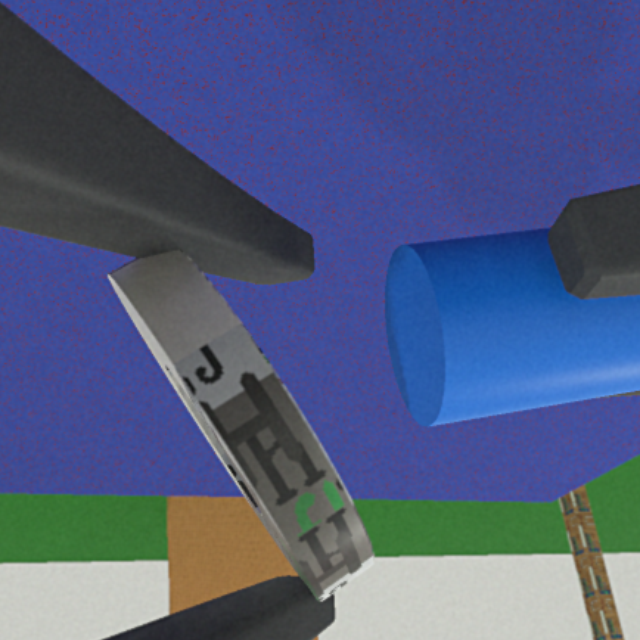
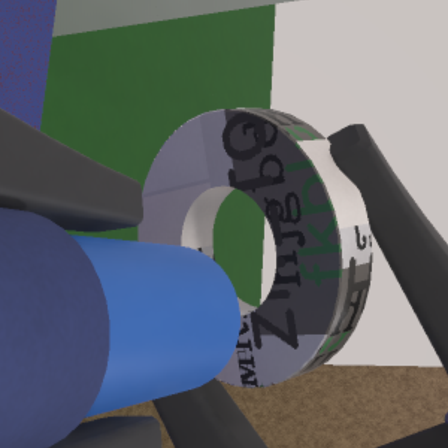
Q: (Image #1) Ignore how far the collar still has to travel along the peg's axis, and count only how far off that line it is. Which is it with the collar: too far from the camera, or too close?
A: Too far from the camera, 9.8 mm.

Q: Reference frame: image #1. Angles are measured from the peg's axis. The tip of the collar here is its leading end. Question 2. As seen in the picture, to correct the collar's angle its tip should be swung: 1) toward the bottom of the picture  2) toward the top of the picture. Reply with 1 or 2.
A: 1

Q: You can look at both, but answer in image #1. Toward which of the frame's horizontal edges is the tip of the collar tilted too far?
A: Toward the top edge

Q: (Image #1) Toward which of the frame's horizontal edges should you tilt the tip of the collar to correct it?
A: Toward the bottom edge

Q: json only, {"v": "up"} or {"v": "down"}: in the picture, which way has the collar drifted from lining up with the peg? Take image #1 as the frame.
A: {"v": "down"}

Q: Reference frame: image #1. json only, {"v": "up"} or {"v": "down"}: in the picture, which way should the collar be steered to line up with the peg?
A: {"v": "up"}

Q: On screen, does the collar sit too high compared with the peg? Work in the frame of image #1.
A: No
